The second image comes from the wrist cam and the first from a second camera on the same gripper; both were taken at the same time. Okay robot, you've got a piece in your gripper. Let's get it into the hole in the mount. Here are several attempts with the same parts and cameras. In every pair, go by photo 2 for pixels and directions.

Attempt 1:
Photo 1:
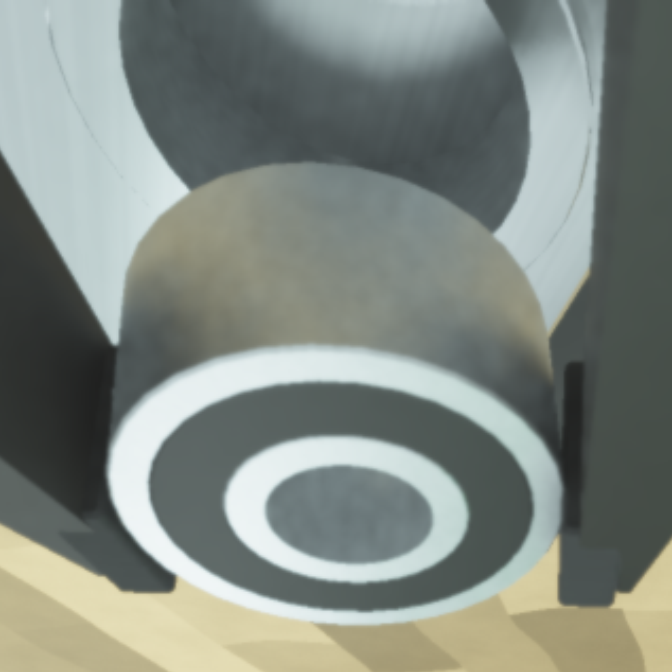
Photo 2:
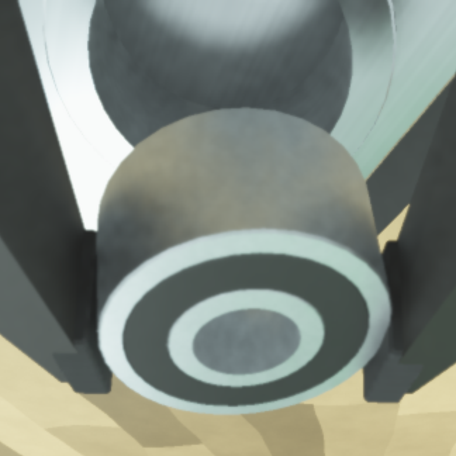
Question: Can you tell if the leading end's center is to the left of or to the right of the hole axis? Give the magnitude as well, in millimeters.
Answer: right, 3.0 mm

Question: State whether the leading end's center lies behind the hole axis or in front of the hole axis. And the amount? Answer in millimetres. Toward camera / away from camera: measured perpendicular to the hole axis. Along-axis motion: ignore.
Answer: behind, 2.8 mm
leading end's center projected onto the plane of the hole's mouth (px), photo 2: (238, 100)

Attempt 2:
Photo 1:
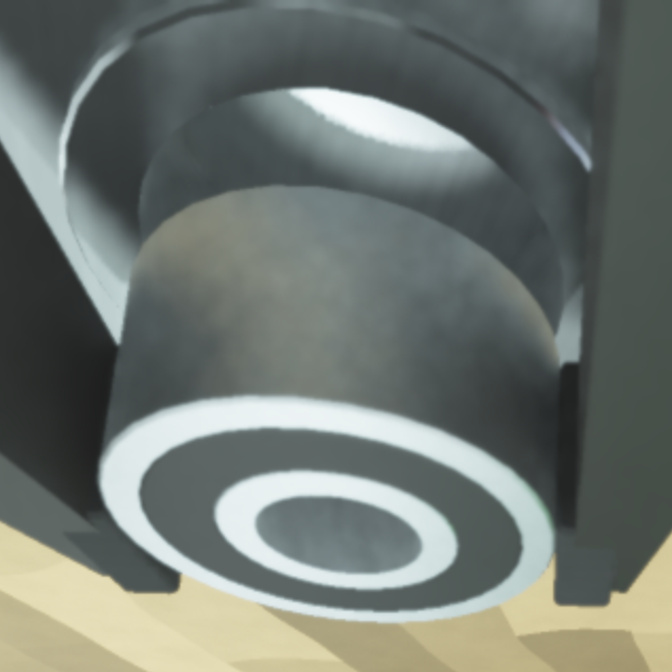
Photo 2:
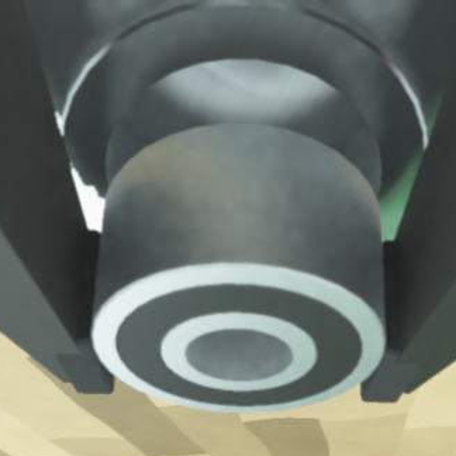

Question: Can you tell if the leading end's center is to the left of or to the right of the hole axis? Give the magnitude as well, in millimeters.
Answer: 0.0 mm

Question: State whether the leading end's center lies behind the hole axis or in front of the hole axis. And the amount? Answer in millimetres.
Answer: 0.0 mm
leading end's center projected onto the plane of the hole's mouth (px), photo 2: (243, 192)

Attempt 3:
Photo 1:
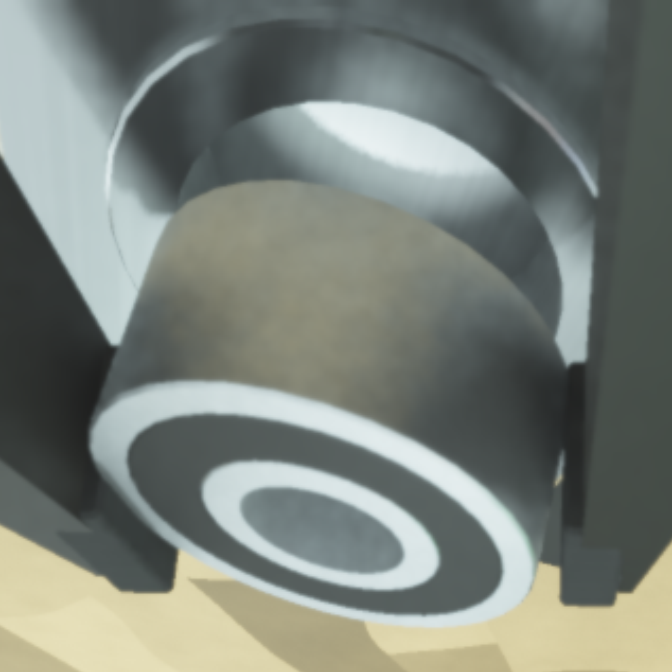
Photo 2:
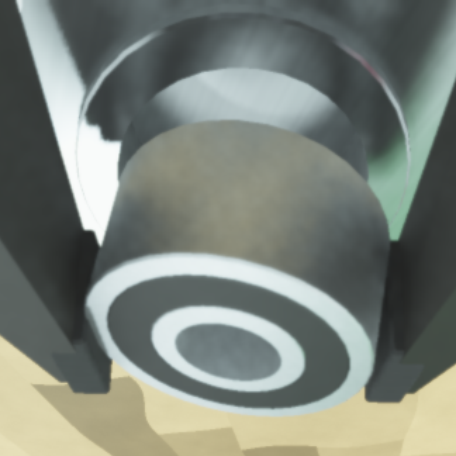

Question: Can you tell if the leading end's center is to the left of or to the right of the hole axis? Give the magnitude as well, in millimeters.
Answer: right, 1.6 mm

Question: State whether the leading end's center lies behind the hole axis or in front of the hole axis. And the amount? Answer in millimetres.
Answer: in front, 5.7 mm
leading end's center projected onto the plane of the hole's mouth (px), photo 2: (253, 166)

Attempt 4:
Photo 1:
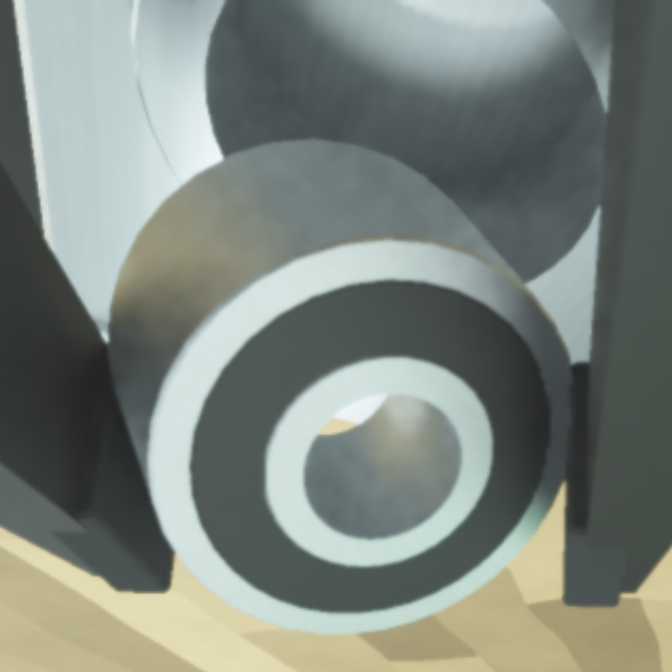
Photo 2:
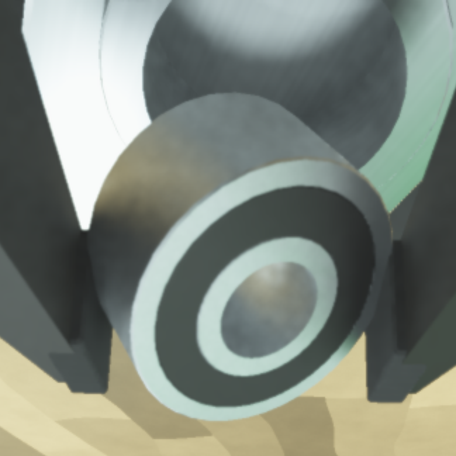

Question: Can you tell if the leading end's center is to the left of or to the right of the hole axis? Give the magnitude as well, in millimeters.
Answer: left, 8.8 mm

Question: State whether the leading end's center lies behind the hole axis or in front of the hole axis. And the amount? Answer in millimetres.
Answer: behind, 4.6 mm
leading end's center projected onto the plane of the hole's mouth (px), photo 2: (219, 125)

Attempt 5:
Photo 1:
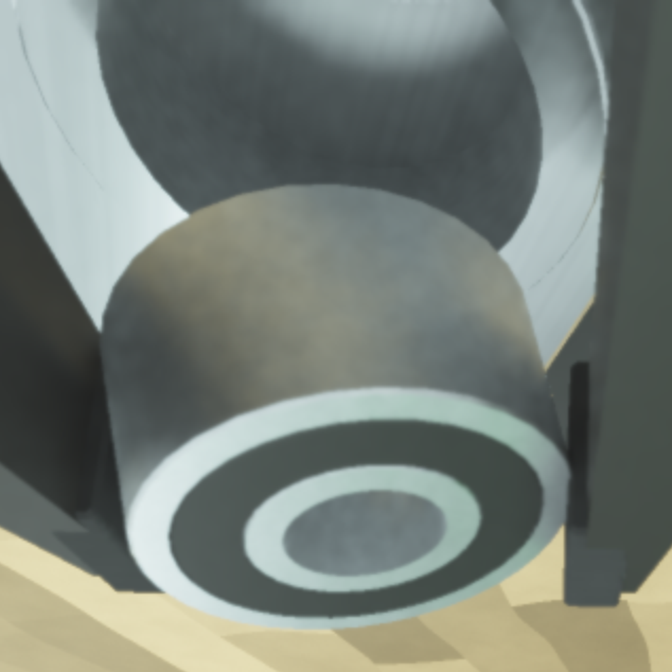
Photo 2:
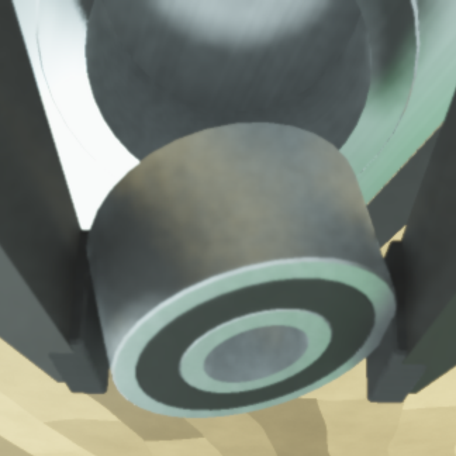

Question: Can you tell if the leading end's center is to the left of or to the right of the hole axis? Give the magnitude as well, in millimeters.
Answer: right, 0.4 mm

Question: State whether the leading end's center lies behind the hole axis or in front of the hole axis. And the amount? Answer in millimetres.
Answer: behind, 6.3 mm
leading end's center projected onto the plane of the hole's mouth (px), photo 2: (229, 126)

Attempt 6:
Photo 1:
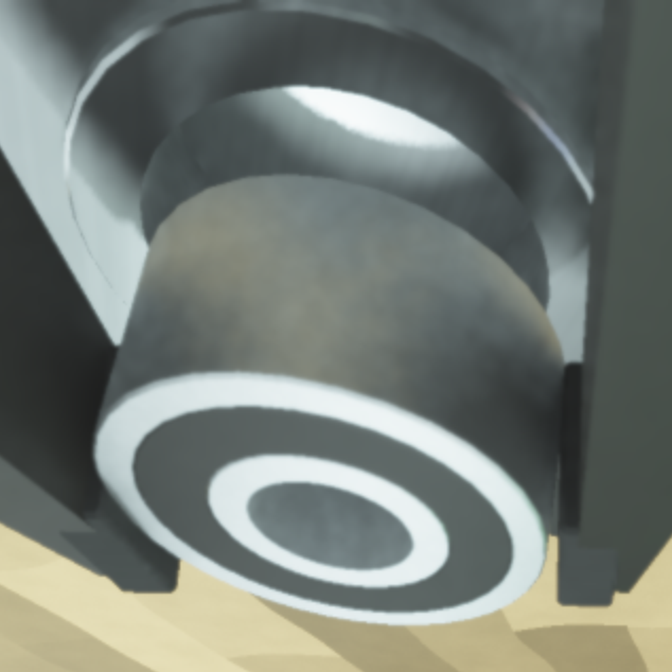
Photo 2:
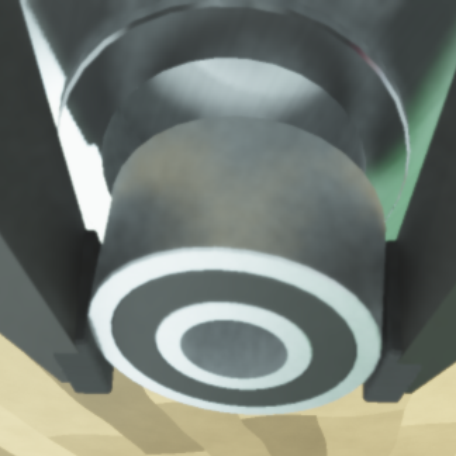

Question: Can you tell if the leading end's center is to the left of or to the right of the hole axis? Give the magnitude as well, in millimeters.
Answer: right, 2.3 mm

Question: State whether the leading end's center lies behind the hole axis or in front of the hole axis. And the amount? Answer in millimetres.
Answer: in front, 2.4 mm
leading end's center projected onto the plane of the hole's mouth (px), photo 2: (248, 175)
